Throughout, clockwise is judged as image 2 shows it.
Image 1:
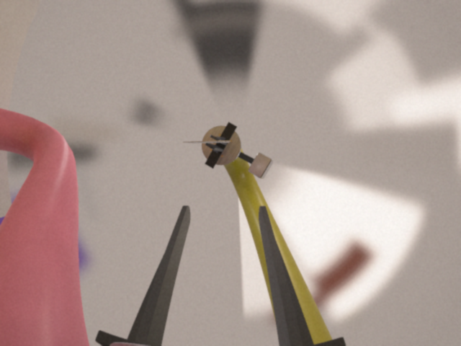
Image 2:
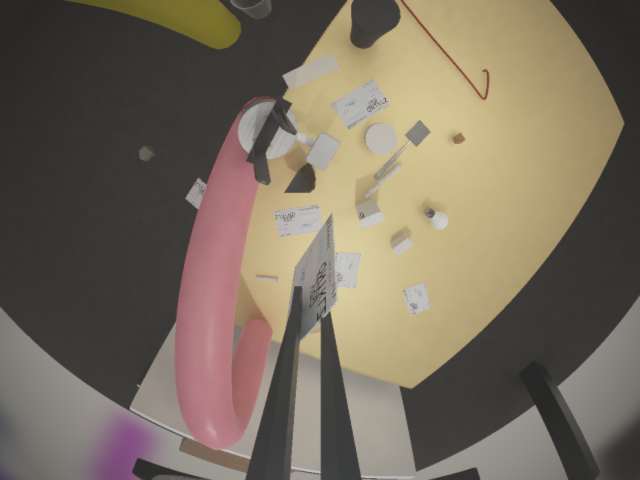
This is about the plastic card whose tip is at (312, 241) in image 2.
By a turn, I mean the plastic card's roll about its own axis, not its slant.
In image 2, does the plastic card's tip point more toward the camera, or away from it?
Away

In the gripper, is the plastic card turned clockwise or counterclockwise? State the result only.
Clockwise

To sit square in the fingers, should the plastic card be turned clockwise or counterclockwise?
Counterclockwise
